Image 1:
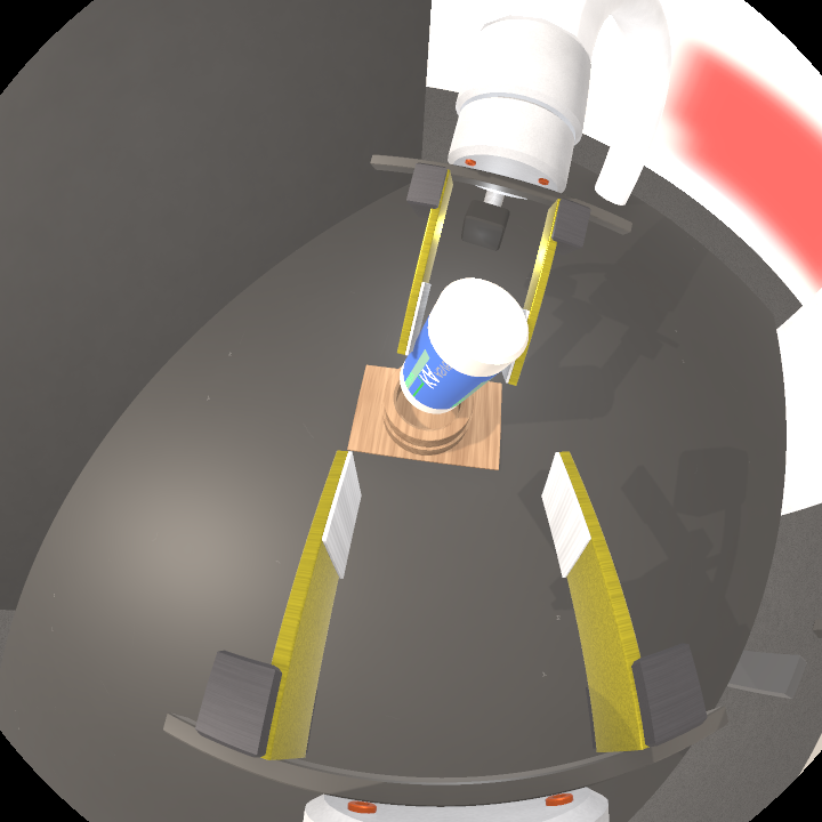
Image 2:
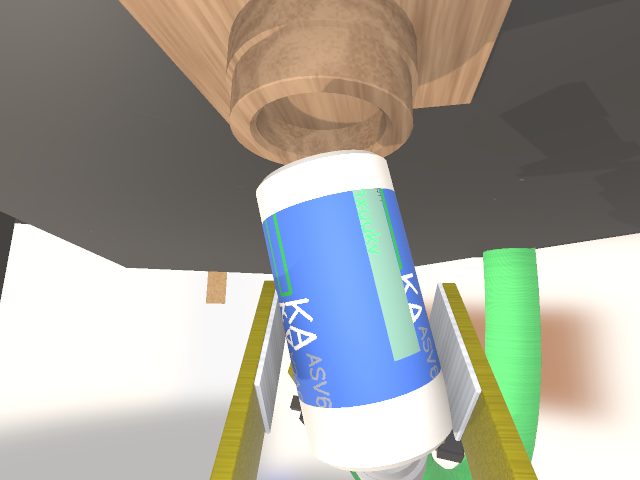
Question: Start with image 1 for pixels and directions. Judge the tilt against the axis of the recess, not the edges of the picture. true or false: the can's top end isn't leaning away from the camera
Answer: true
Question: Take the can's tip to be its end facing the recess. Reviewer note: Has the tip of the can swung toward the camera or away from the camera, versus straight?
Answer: The tip has swung 6° away from the camera.
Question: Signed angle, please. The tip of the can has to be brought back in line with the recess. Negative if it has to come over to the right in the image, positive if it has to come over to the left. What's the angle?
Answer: -13°
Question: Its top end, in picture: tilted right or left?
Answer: right
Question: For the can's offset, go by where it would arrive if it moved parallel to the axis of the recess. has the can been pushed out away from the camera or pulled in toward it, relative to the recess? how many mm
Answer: pushed out away from the camera, 3.1 mm
